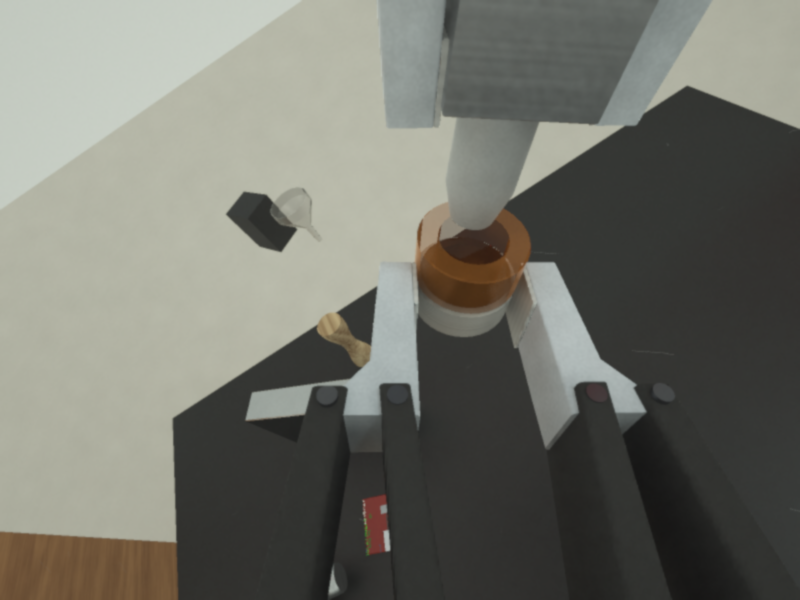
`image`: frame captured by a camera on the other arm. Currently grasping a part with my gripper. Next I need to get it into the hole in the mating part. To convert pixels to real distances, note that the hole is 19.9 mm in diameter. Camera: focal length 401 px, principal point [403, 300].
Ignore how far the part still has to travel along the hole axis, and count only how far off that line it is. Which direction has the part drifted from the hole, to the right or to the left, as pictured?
It has drifted to the left.

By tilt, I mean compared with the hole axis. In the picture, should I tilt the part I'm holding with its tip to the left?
No

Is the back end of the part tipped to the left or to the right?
right

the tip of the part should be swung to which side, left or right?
right

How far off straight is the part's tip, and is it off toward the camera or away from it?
2°, toward the camera

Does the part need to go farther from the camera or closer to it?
Closer to the camera, by 6.1 mm.

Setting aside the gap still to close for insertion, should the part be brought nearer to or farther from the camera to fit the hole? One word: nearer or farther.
nearer

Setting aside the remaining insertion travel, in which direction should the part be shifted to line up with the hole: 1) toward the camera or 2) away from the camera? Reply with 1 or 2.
1
